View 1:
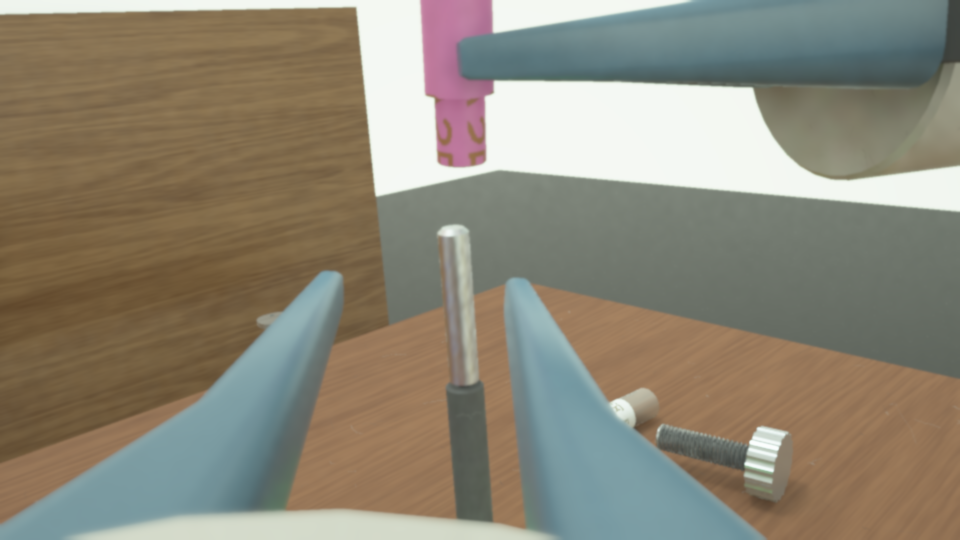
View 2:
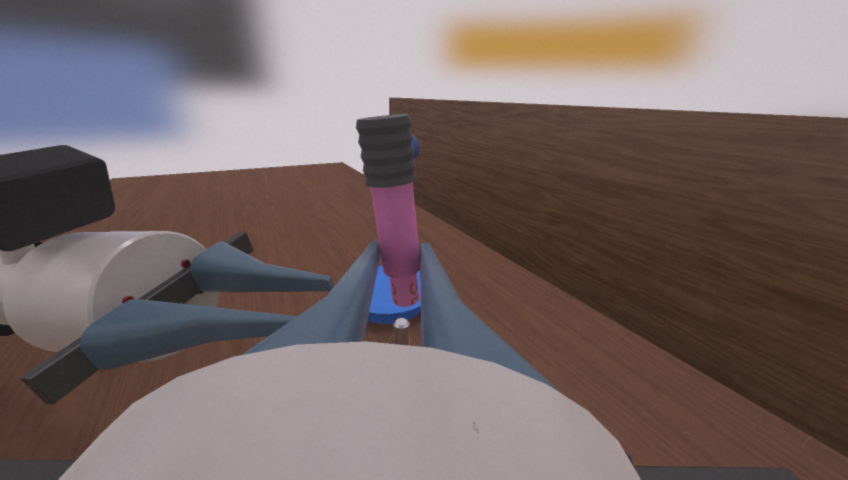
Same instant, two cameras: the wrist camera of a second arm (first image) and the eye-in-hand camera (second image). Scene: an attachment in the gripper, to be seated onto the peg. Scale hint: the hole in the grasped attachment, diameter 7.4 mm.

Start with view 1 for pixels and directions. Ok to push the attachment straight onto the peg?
No. Tilt the attachment's tail end 6° away from the viewer, pivoting on its lower end. Shift the attachment 3.0 mm to the left and 2.9 mm toward the viewer. Then guide it straight on.
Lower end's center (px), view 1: (461, 161)
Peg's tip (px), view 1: (452, 227)
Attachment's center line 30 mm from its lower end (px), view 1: (456, 16)
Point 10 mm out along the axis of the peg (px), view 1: (449, 182)
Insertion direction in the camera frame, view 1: [0.06, 0.96, 0.27]
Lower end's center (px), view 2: (406, 299)
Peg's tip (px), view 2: (401, 321)
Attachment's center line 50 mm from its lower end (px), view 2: (390, 179)
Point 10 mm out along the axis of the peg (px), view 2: (401, 302)
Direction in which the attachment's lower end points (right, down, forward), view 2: [0.09, 0.91, 0.41]
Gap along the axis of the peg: 13.7 mm
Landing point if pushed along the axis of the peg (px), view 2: (406, 326)
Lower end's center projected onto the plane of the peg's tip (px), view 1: (466, 223)
